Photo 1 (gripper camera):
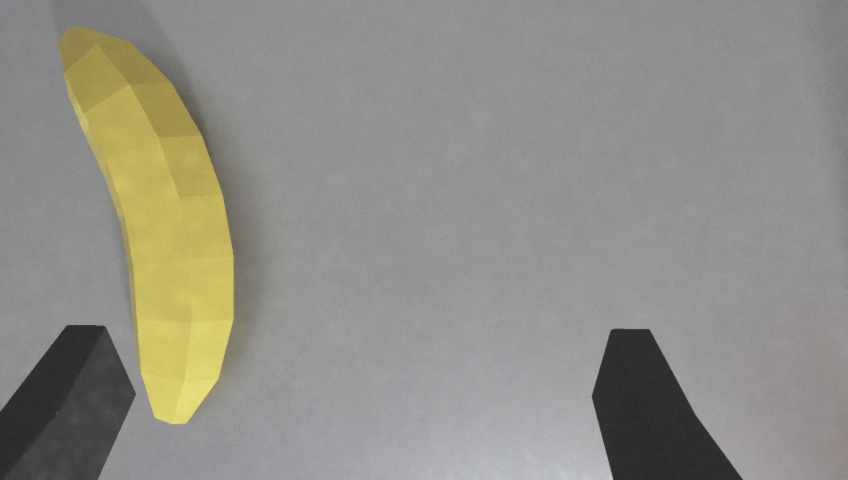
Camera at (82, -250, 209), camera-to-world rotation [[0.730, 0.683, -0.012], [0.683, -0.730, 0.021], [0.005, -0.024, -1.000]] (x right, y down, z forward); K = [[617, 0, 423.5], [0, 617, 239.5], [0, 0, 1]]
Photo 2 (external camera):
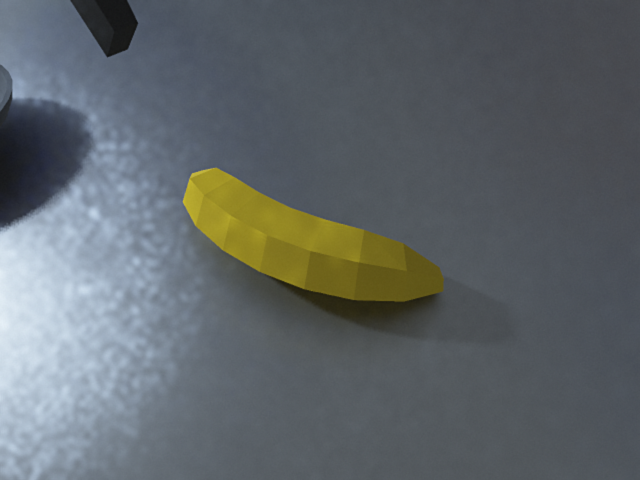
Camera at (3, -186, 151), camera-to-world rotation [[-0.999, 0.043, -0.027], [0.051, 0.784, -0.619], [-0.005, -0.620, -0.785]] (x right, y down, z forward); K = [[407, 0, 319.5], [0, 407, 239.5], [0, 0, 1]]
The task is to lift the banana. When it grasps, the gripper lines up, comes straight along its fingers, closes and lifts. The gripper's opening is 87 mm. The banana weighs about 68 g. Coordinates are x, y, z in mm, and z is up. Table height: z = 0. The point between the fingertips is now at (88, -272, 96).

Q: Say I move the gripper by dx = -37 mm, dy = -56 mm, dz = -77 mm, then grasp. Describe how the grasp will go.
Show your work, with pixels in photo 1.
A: Open fingertips: (28, 370) and (313, 371)
Their height above the table: 19 mm
Way in: clear.
The fingers overlap it by 5 mm from their tips.
They meet a corner or a slope.
That's too steep for friction to hold.
Answer: It slips out of the fingers as they lift.
